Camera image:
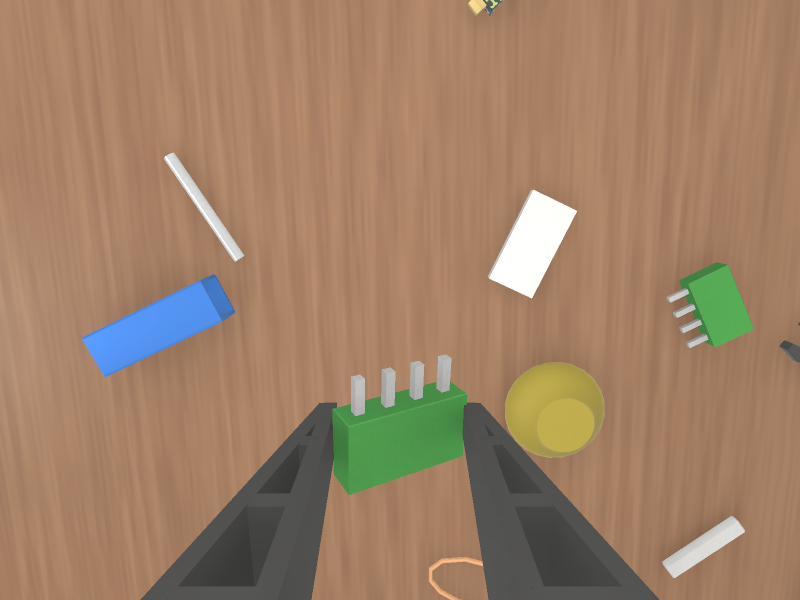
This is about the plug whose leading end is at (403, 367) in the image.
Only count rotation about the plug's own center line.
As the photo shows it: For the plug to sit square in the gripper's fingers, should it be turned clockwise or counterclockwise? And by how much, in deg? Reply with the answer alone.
clockwise, 30 degrees
